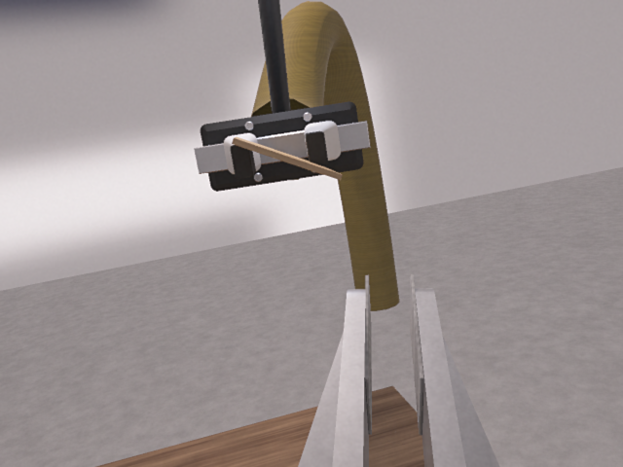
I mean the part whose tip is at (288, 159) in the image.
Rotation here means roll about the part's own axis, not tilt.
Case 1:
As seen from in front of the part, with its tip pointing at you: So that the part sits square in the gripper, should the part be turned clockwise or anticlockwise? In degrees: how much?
anticlockwise, 28 degrees

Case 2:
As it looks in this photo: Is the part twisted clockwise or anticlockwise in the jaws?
clockwise
